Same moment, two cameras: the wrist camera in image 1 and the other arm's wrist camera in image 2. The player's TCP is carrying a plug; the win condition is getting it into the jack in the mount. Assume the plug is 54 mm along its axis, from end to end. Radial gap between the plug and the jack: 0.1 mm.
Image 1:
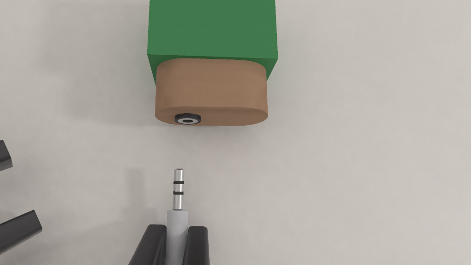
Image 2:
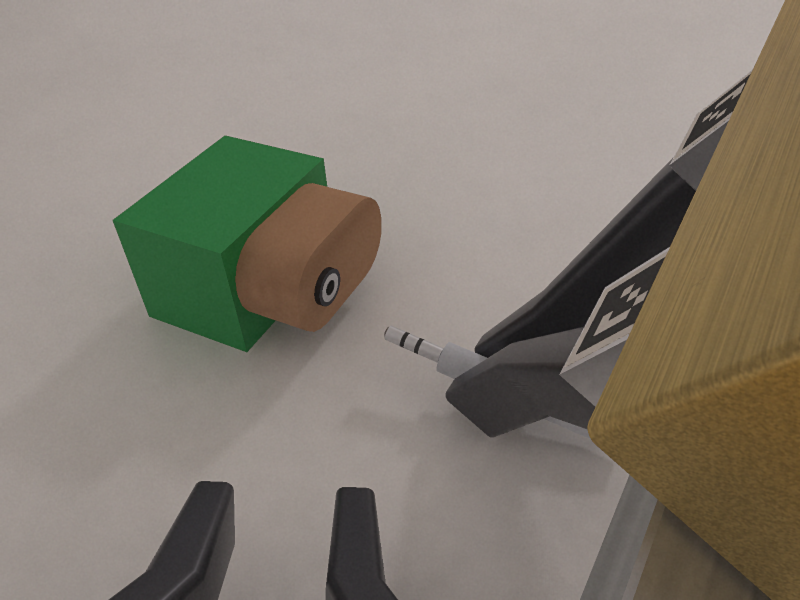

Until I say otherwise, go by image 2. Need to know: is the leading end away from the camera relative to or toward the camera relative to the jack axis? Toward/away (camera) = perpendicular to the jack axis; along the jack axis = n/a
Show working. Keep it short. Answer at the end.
Image 2: leading end at (386, 331), jack at (330, 287)
Image 1: leading end at (179, 168), jack at (187, 121)
Let g be the gap along the axis, d the offset away from image 2's camera, and s the offset downward in image 2
s ≈ 5.6 mm
In image 2 it looks 14.7 mm out along the axis: 0.89 g + 0.45 d - 0.01 s = 14.7
In image 1 it looks -2.6 mm across the axis (right is positive): 0.69 d - 0.72 s = -2.6
Solving: g = 15.5 mm, d = 2.1 mm
=> Away
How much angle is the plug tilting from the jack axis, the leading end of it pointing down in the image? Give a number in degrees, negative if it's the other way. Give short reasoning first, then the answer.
Leading end at (386, 331)
20 mm back along its center line: (468, 367)
If it were straight, that would be at (470, 359)
The difference has a component of 9.0 px down in the image
At about 4.73 px/mm, that's 9.0 / 4.73 = 1.9 mm
Its tail end leans asin(1.9 / 20) = 5° that way, so its leading end points up in the image
=> -5
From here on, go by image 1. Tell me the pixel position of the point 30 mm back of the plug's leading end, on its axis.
(175, 259)
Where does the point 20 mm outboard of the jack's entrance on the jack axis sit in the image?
(186, 179)
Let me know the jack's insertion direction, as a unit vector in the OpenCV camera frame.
[-0.02, -0.97, 0.25]
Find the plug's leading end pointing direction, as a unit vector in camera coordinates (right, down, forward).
[0.02, -0.99, 0.14]
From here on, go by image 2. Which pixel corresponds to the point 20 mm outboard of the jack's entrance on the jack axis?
(409, 312)
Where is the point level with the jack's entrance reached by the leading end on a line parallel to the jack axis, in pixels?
(326, 312)
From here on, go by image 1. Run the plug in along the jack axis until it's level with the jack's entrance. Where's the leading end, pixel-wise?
(180, 125)
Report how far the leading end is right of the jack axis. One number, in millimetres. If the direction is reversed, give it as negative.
-2.6
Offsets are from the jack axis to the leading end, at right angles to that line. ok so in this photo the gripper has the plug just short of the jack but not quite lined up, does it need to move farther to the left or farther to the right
farther to the right
